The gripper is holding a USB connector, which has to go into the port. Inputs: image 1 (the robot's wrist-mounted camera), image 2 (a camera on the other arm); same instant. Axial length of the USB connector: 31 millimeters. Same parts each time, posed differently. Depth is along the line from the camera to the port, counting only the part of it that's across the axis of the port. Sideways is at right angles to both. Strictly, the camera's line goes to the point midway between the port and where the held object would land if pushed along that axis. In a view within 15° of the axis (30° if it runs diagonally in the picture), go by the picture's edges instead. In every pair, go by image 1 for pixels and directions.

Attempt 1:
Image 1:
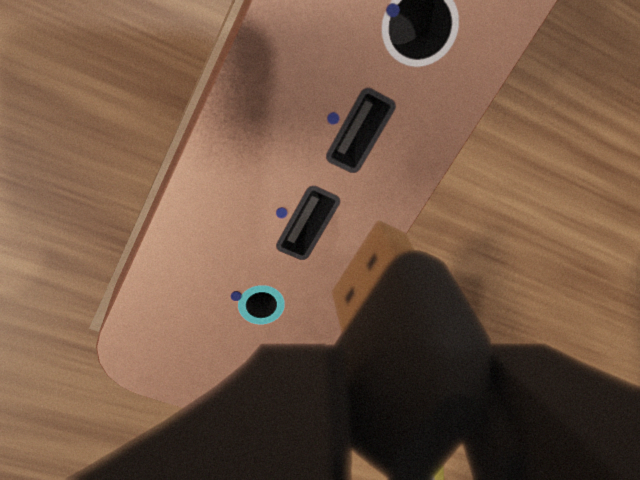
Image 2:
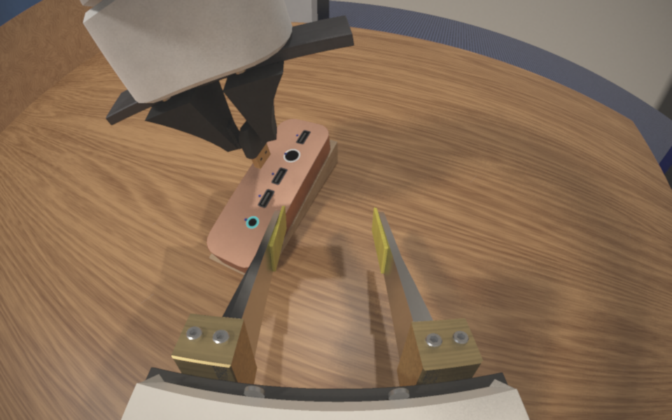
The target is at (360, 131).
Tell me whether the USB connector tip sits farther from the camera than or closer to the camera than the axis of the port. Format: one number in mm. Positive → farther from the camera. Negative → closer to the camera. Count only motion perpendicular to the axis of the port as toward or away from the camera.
6.3

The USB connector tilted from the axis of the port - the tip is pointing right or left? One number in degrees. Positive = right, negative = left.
0.0

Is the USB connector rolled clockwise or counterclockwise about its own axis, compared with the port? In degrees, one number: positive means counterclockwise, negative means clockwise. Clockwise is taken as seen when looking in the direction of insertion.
-1.0

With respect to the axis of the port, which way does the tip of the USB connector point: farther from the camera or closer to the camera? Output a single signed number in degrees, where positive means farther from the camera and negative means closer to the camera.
0.0

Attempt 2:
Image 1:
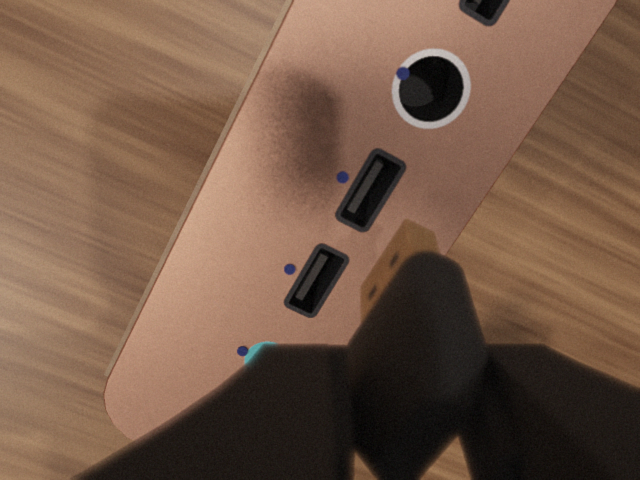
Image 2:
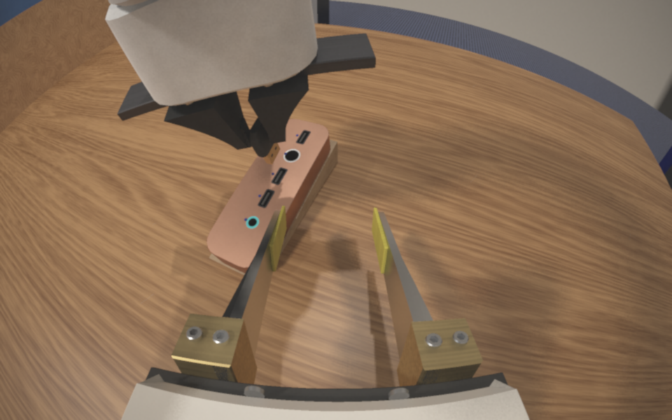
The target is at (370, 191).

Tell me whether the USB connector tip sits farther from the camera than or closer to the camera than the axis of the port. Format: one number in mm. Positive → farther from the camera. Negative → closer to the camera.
2.2

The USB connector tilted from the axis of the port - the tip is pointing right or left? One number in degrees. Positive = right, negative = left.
5.3

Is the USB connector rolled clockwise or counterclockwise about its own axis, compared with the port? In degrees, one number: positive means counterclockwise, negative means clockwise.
1.5

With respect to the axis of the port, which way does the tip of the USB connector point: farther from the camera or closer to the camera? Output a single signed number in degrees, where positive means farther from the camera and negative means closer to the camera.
-4.6

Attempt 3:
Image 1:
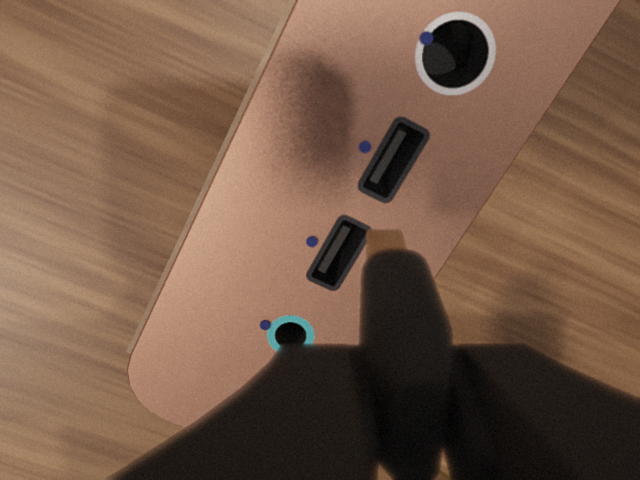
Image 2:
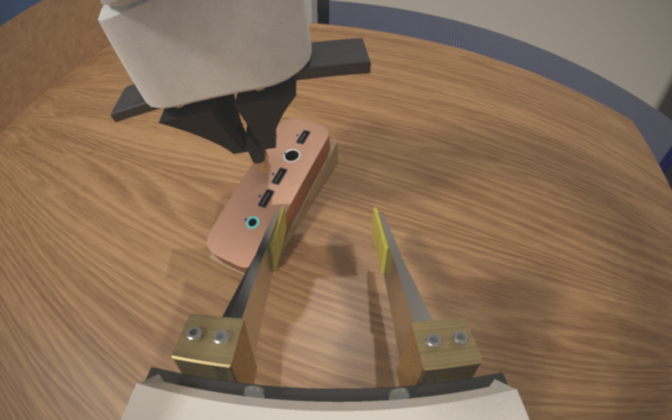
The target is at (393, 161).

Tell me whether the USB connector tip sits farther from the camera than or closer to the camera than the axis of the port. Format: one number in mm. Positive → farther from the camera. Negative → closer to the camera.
6.5

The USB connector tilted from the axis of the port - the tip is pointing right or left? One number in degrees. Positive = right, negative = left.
0.0

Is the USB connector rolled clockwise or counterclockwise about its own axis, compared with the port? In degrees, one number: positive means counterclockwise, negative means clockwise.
27.4

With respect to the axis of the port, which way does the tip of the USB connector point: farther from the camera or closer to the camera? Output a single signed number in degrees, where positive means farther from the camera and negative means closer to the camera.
0.0

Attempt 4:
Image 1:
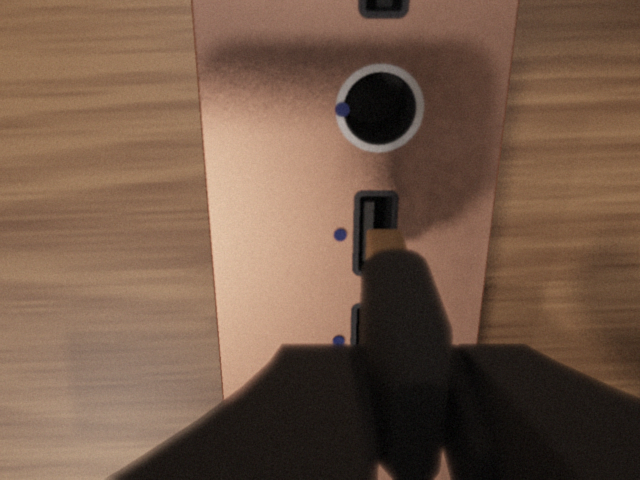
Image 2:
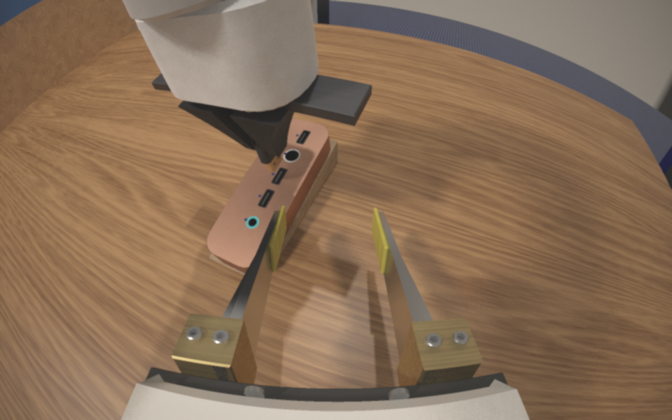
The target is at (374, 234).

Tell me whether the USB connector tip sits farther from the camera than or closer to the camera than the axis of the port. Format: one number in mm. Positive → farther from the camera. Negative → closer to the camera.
0.0

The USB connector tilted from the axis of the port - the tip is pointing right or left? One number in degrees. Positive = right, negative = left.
0.0

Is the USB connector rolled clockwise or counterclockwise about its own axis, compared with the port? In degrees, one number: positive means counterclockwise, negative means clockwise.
0.0

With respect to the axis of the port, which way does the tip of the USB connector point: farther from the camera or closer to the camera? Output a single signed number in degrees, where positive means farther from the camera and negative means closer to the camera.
0.0

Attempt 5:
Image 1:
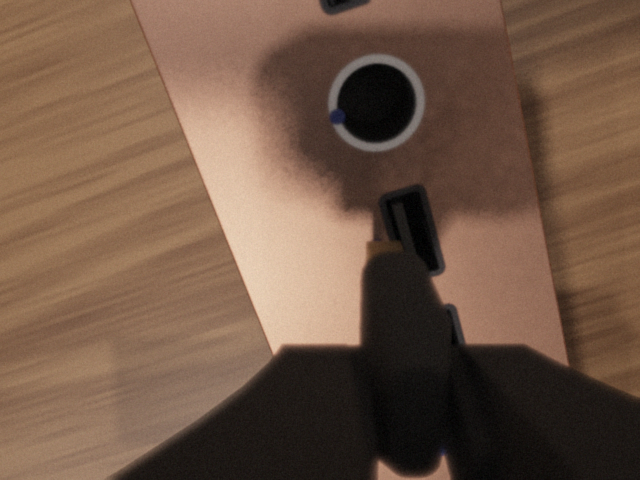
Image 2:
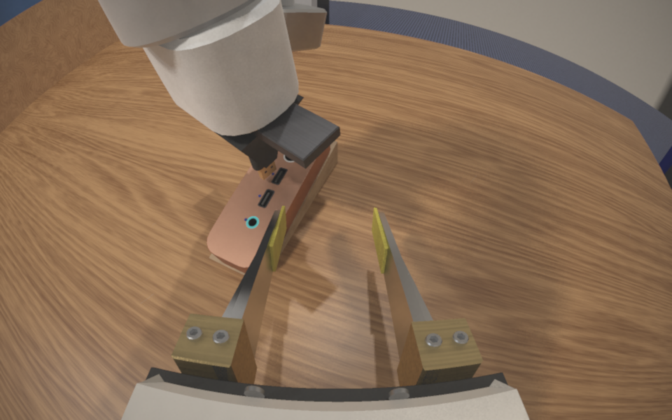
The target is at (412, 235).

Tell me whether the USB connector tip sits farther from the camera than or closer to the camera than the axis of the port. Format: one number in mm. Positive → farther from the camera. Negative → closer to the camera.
3.3

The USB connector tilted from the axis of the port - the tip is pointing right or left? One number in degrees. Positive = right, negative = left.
-1.1

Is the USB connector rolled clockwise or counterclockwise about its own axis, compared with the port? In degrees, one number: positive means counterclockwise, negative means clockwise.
-17.4

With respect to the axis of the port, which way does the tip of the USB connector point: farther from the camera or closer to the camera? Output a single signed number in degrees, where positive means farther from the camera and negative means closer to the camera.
3.5

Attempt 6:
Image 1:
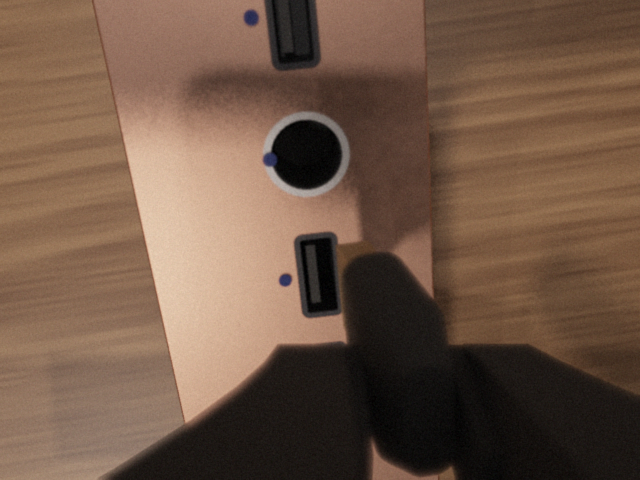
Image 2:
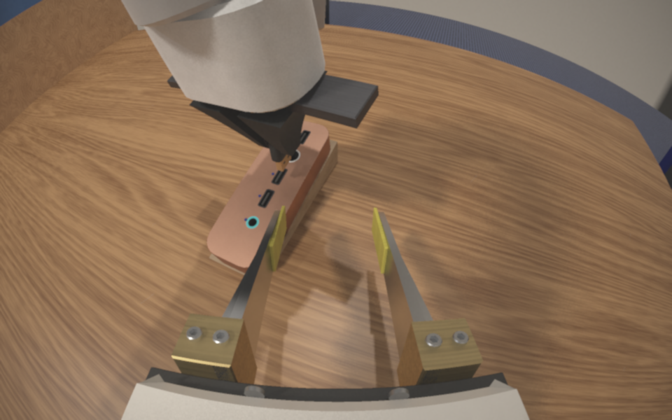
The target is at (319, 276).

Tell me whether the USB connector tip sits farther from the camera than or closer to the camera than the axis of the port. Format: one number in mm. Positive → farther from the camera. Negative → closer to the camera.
-2.9

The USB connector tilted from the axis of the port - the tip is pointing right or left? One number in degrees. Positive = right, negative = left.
-5.0

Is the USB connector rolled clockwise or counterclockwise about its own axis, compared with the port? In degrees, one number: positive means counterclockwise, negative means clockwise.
-0.2

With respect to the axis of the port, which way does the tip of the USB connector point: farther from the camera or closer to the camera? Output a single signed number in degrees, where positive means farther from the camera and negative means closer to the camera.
2.1
